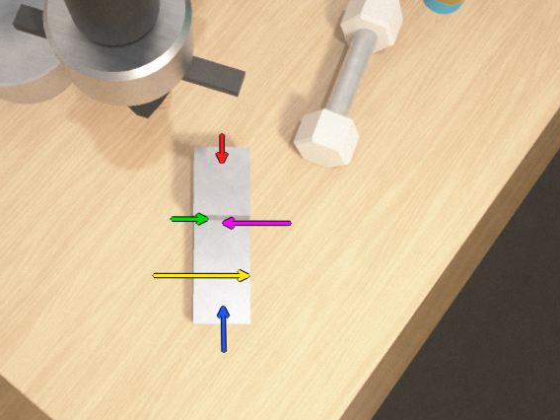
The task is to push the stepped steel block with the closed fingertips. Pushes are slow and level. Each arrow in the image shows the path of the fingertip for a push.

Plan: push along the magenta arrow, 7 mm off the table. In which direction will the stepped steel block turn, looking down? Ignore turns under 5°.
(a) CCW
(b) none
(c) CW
b
